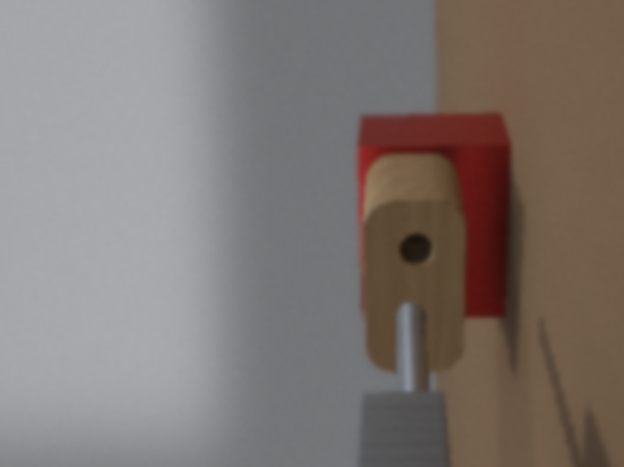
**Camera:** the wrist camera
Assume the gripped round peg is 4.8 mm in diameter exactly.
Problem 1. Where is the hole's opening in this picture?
[416, 249]
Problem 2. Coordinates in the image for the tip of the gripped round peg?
[410, 314]
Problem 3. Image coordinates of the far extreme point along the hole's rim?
[417, 265]
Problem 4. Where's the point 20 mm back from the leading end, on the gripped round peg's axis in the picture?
[412, 371]
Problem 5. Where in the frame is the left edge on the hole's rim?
[400, 250]
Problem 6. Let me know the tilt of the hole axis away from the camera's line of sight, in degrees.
22°
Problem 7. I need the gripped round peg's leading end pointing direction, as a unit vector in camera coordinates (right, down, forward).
[0.02, -0.47, 0.88]
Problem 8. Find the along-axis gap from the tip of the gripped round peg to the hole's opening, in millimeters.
30.8 mm
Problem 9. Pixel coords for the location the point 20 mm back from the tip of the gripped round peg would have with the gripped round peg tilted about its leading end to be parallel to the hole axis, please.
[412, 371]
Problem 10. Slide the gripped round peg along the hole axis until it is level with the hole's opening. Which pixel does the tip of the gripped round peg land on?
[408, 245]
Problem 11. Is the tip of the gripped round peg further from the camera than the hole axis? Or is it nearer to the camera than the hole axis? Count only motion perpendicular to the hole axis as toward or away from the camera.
Nearer
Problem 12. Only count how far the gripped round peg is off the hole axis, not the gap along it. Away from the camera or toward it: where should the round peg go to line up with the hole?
Away from it
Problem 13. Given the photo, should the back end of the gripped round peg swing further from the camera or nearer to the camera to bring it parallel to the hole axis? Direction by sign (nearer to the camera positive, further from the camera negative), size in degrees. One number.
0
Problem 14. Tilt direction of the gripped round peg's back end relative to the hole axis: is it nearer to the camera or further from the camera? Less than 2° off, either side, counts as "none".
none
